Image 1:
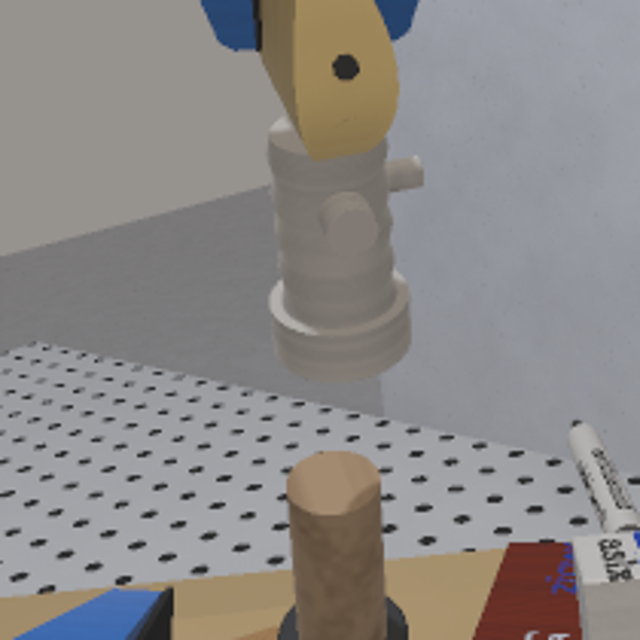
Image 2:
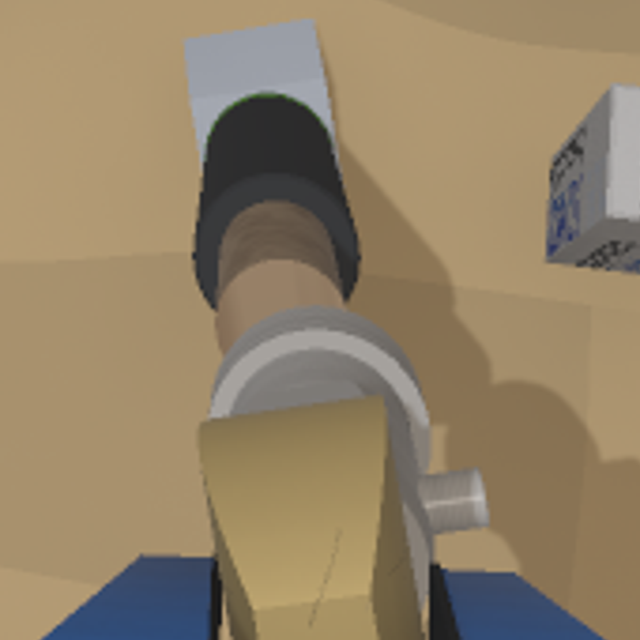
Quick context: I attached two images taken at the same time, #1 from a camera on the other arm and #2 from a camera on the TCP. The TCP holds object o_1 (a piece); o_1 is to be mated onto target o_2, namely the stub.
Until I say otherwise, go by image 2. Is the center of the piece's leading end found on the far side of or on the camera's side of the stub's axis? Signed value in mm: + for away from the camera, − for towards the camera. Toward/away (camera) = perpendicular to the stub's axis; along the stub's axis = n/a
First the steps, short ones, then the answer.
Image 2: leading end at (316, 410), stub at (281, 325)
Image 1: leading end at (343, 341), stub at (333, 481)
Let g be the gap along the axis, d the offset away from image 2's camera, and s the offset to the right in image 2
s ≈ 2.8 mm
In image 2 it looks 8.2 mm out along the axis: 0.27 g + 0.96 d - 0.02 s = 8.2
In image 1 it looks 20.0 mm out along the axis: 0.76 g - 0.65 d + 0.08 s = 20.0
Solving: g = 26.9 mm, d = 1.0 mm
Final answer: +1.0
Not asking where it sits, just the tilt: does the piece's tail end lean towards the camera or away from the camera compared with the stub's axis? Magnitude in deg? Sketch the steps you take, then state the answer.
If it were straight, the piece would be seen about 18° from end-on
It's seen about 19° from end-on
Its tail end leans 19 - 18 = 1° away from the camera, so its leading end points towards the camera
Final answer: 1° away
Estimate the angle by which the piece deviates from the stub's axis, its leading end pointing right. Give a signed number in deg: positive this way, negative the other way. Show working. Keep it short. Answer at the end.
Leading end at (316, 410)
30 mm back along its center line: (324, 537)
If it were straight, that would be at (332, 534)
The difference has a component of 8.6 px left
At about 12.51 px/mm, that's 8.6 / 12.51 = 0.7 mm
Its tail end leans asin(0.7 / 30) = 1° that way, so its leading end points right
Final answer: +1
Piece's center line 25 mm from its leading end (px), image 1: (331, 195)
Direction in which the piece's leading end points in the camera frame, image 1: [0.05, 0.91, 0.40]
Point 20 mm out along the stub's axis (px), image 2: (285, 380)
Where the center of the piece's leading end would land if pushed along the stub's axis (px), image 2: (306, 332)
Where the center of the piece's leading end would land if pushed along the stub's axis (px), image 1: (351, 482)
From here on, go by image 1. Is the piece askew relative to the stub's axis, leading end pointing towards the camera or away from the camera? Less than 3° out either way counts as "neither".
neither
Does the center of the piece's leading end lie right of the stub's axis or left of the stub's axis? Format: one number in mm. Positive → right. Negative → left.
+2.9
